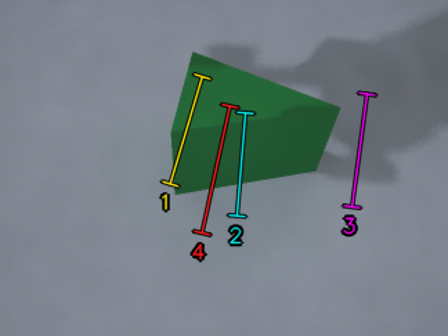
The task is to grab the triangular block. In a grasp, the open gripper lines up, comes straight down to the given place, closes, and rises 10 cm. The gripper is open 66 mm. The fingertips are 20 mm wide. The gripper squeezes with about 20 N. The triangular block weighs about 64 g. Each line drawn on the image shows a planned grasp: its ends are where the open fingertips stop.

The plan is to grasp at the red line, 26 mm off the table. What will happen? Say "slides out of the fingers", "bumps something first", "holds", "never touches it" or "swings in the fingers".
bumps something first
